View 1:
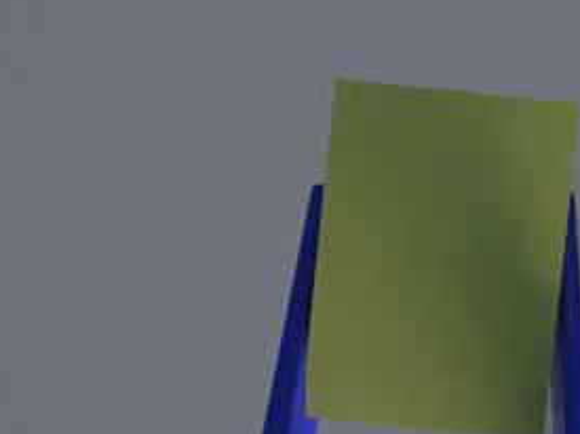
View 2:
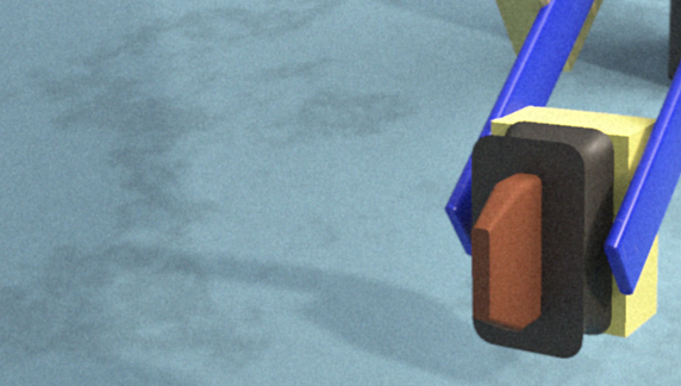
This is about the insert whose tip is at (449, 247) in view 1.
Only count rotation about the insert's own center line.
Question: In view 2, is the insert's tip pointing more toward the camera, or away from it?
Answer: Toward

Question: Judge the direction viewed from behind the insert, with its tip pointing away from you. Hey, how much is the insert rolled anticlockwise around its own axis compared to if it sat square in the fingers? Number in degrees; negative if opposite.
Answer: -5

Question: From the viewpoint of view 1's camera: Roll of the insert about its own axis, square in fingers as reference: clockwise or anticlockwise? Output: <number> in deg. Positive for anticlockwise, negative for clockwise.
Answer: -5

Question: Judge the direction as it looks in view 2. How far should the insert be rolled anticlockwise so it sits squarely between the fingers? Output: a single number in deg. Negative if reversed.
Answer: -5

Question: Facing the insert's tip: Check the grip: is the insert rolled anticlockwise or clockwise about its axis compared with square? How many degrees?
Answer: Anticlockwise, 5 deg
